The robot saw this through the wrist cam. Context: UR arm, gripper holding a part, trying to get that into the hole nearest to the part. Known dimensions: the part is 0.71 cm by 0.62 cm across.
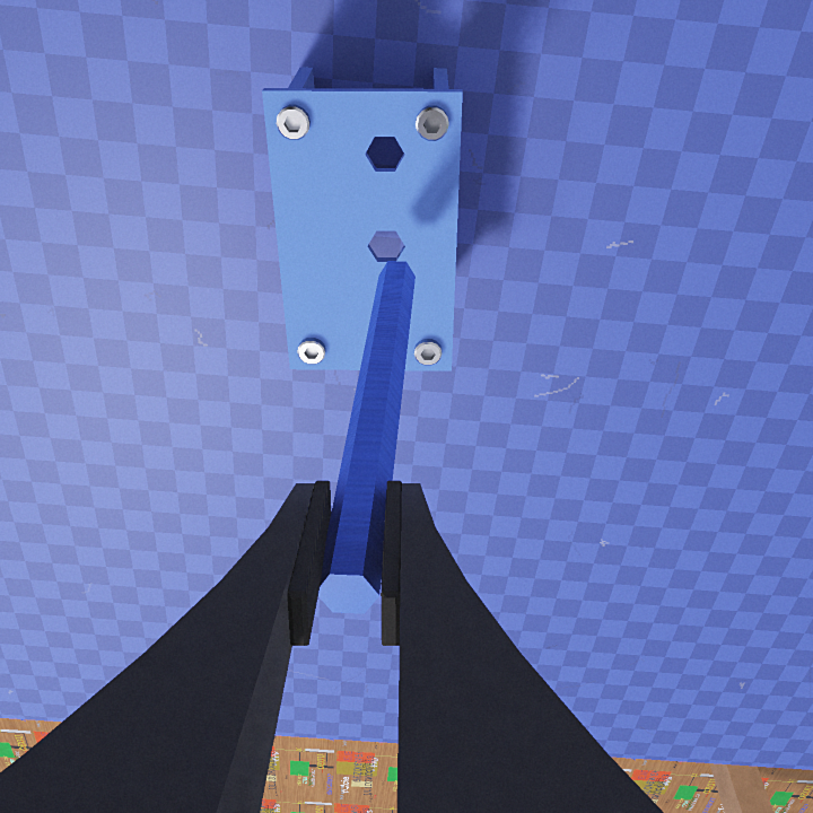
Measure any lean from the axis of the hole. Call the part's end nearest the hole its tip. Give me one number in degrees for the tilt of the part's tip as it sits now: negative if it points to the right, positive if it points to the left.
-2°
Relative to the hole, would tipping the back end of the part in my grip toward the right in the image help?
Yes
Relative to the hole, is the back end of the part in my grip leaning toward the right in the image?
No
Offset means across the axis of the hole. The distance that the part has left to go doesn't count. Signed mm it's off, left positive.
-3 mm
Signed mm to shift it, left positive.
3 mm
